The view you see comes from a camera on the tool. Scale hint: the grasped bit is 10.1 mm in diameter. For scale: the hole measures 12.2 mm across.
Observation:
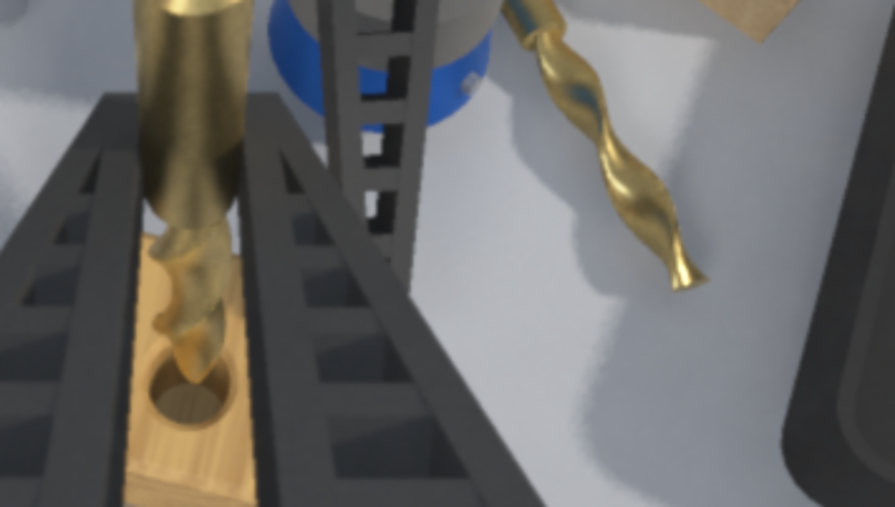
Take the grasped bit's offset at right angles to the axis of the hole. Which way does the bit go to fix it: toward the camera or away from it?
Toward the camera, 2.2 mm.

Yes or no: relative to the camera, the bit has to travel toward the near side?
Yes
